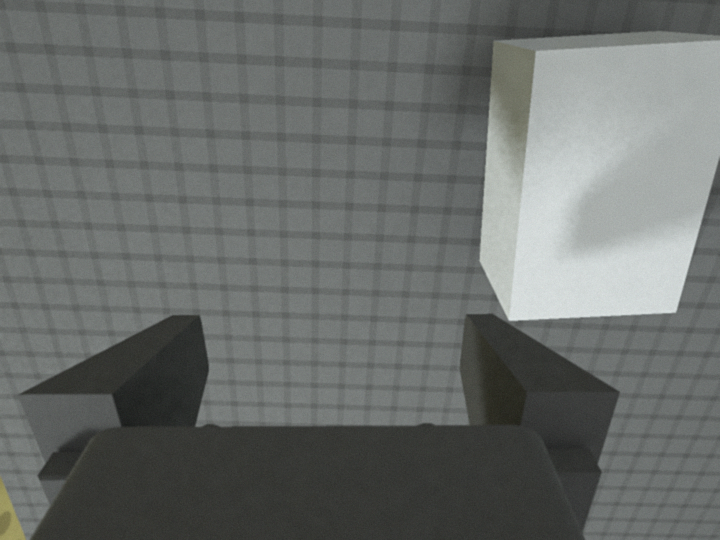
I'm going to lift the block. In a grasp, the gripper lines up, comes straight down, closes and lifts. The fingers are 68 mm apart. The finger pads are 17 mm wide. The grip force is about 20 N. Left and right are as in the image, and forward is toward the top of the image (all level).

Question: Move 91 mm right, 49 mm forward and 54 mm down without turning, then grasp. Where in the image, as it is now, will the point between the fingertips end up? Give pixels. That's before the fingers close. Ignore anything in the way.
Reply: (623, 113)

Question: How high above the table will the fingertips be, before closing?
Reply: 17 mm

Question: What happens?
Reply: A finger hits the block on the way in.

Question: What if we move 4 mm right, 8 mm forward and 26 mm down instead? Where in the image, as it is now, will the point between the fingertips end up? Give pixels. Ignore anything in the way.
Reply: (348, 269)

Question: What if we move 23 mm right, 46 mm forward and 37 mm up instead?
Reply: (464, 240)

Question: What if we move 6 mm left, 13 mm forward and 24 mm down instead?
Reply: (317, 257)

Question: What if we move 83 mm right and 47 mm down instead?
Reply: (576, 261)

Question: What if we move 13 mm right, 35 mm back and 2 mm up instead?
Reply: (381, 445)

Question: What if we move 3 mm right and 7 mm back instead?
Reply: (345, 363)

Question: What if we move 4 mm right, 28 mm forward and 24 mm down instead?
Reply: (348, 210)

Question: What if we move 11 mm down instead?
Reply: (335, 318)
